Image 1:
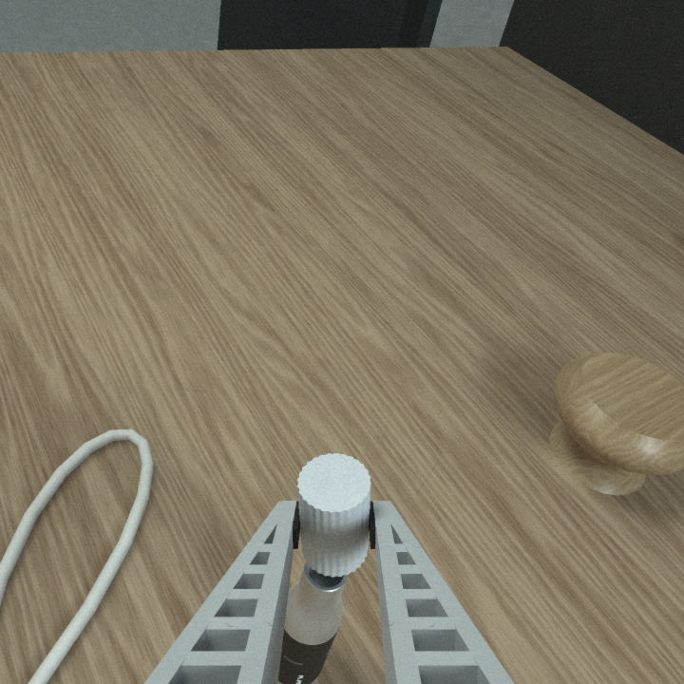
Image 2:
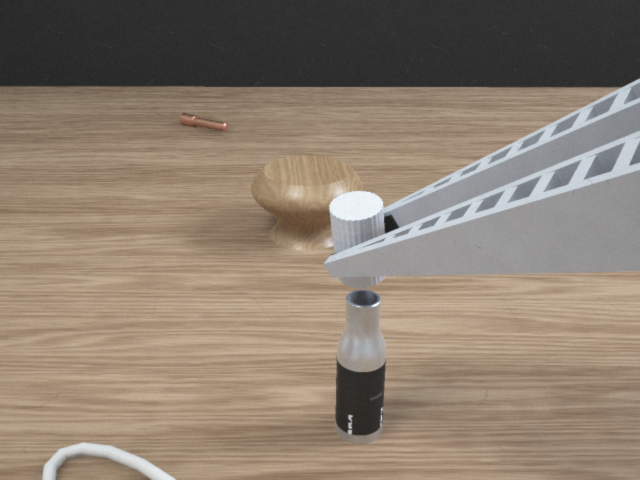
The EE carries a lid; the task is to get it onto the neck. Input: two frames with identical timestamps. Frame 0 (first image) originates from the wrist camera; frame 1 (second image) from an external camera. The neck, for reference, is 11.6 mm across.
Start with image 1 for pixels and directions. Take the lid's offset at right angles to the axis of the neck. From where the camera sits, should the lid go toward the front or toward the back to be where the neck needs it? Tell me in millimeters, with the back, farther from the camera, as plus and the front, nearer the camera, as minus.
-1.2 mm

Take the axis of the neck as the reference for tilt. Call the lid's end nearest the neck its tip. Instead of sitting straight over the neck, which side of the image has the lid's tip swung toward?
Right

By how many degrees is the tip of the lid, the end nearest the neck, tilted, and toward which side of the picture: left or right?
11° to the right

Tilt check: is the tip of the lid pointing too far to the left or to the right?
right
